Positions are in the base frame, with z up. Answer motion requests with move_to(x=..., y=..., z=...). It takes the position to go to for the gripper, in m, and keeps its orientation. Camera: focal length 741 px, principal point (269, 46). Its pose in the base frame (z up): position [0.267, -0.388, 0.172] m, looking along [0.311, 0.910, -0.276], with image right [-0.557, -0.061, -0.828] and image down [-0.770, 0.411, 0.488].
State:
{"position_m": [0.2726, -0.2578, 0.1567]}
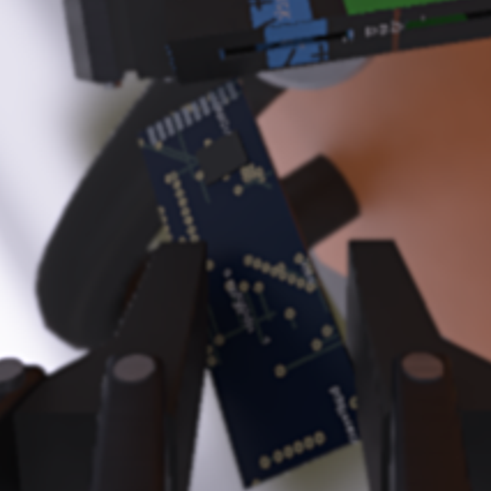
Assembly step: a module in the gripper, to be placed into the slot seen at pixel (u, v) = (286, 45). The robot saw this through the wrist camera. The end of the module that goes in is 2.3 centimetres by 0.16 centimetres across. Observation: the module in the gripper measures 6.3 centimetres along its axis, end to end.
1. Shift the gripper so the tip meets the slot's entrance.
move_to(x=0.2692, y=-0.2695, z=0.1374)
